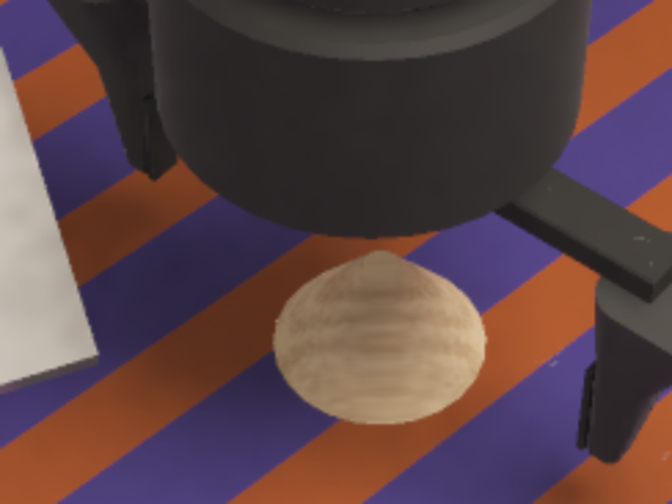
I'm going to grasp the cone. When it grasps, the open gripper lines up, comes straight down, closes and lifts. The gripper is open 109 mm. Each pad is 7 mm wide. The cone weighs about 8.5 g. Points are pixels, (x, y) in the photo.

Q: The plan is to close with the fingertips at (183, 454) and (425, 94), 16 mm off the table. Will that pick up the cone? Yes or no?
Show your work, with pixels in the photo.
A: Way in: clear.
Between the pads: nothing. They close 2 mm to the side of it.
Answer: No
